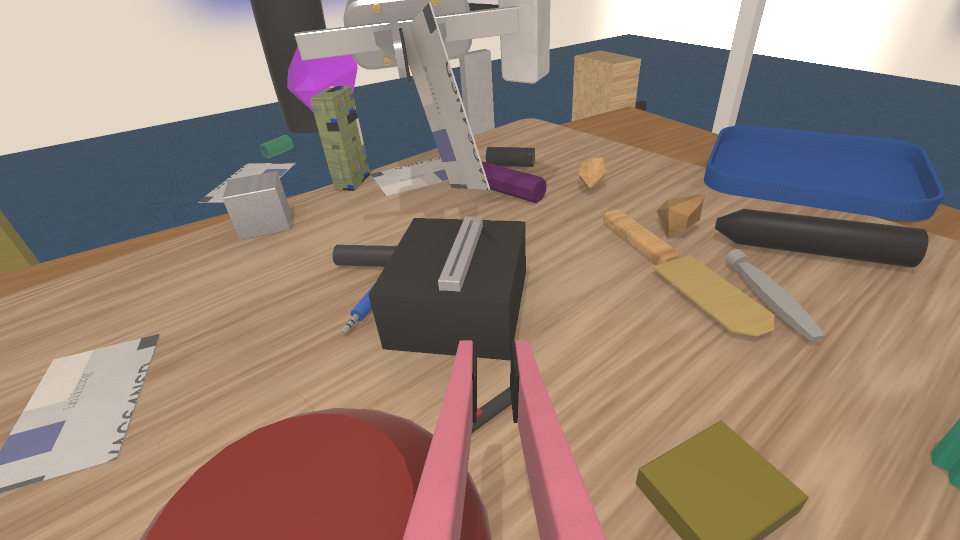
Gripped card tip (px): [468, 188]
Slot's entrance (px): [462, 245]
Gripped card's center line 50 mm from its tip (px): [437, 95]
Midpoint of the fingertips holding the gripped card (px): [417, 59]
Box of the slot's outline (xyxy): [449, 220, 473, 275]
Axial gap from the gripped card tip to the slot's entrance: 22.0 mm
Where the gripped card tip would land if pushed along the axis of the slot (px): [472, 223]
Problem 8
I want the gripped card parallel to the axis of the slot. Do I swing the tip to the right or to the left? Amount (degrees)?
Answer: Left, 13°
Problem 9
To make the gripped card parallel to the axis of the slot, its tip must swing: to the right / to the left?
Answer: Left
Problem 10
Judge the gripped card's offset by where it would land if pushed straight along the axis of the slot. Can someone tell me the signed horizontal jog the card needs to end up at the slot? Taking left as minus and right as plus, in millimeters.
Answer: -6.5 mm
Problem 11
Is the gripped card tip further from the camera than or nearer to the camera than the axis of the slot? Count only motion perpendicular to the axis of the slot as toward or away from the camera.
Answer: Further
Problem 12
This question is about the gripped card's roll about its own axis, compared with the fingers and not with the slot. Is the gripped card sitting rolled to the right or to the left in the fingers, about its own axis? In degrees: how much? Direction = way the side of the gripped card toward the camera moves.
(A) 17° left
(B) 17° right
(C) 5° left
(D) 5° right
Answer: B
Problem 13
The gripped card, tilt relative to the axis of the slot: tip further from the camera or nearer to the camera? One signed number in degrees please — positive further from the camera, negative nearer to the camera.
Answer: -17
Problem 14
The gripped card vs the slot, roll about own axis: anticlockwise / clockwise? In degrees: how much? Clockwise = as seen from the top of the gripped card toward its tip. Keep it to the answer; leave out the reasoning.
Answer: Anticlockwise, 38°
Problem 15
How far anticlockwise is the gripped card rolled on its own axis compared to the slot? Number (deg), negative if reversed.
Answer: 38
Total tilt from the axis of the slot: 21°
